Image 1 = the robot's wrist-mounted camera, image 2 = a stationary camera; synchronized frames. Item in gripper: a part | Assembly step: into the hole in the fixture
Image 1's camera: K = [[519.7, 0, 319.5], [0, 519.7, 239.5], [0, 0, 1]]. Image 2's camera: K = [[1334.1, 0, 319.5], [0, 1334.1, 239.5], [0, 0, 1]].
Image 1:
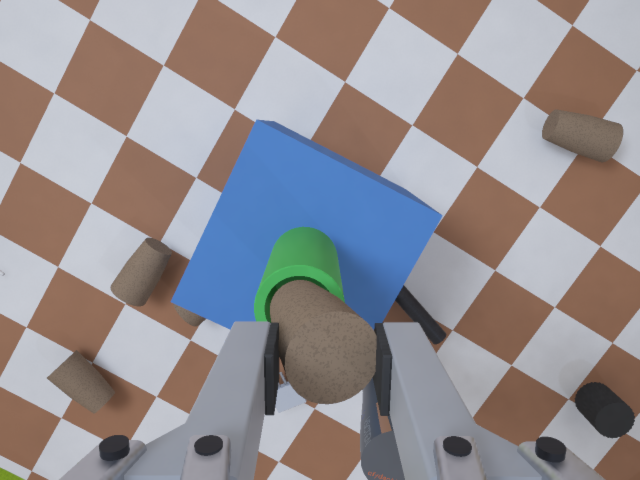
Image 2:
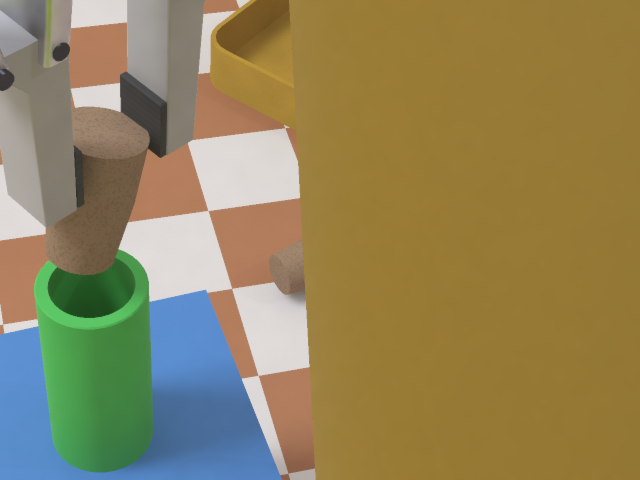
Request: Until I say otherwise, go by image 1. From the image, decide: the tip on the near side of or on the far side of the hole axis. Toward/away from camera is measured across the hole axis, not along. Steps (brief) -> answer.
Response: Image 1: tip at (298, 307), hole at (299, 309)
Image 2: tip at (80, 253), hole at (91, 285)
Let g be the gap along the axis, d the offset away from image 1's camera, and s the offset to the right in image 1
s ≈ -0.4 mm
In image 1 it looks -0.5 mm out along the axis: 0.34 g + 0.94 d = -0.5
In image 2 it looks 8.8 mm out along the axis: 0.67 g - 0.63 d + 0.38 s = 8.8
Solving: g = 9.6 mm, d = -4.0 mm
So: near side

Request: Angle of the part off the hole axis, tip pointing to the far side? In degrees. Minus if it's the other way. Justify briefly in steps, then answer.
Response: Tip at (298, 307)
30 mm back along its center line: (323, 344)
If it were straight, that would be at (294, 346)
The difference has a component of 3.4 px to the near side
At about 3.51 px/mm, that's 3.4 / 3.51 = 1.0 mm
Its tail end leans asin(1.0 / 30) = 2° that way, so its tip points to the far side
So: +2
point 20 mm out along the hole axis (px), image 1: (297, 332)
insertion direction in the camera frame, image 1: [-0.01, -0.22, 0.98]
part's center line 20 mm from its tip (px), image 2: (90, 193)
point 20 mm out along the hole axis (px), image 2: (87, 234)
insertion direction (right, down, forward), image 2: [-0.07, 0.69, 0.72]
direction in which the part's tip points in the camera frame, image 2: [-0.24, 0.80, 0.55]
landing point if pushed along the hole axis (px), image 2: (82, 277)
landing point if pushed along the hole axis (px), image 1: (299, 298)

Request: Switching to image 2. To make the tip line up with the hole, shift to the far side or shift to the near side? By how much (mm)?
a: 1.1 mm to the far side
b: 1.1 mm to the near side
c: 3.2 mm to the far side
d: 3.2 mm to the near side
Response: d

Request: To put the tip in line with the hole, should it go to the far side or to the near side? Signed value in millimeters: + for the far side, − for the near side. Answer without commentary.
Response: -3.2
